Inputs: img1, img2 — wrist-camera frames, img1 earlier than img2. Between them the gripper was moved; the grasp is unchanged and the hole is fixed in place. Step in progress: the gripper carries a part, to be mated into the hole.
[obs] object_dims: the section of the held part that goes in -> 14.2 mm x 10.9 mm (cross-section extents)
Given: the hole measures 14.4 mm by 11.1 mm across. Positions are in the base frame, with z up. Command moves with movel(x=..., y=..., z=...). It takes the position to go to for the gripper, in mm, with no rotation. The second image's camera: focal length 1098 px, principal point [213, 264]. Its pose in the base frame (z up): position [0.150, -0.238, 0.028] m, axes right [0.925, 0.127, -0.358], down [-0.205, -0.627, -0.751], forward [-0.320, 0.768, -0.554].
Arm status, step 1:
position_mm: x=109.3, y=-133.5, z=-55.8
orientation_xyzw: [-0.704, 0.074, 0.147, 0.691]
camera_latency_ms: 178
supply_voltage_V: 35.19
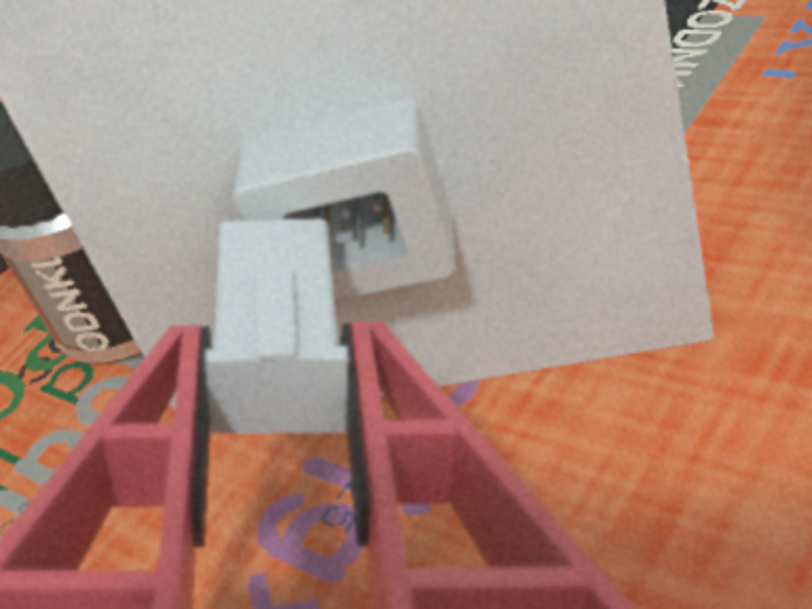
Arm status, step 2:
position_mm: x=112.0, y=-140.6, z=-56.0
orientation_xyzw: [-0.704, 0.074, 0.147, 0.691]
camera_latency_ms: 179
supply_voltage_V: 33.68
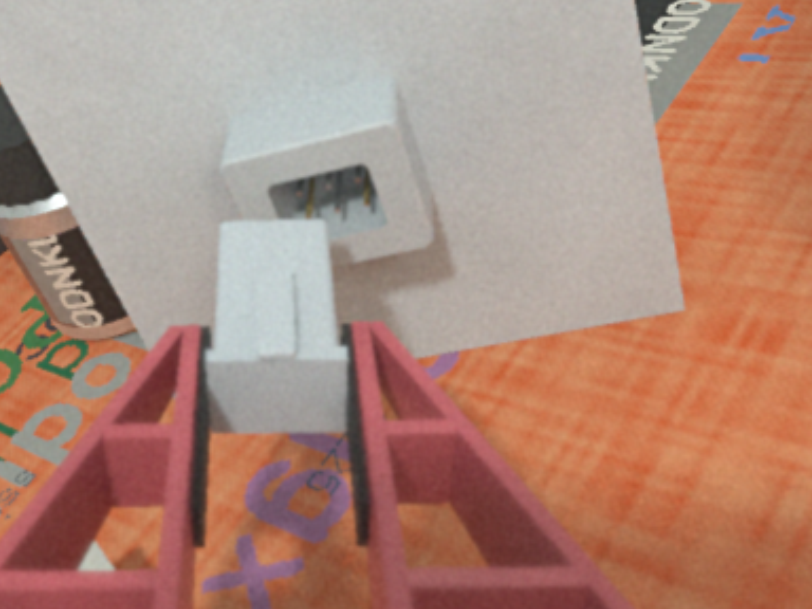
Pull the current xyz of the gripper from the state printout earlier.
x=112.0, y=-140.6, z=-56.0

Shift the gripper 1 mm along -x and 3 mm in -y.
movel(x=111.0, y=-143.6, z=-56.0)

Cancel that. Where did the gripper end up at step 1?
x=109.3, y=-133.5, z=-55.8
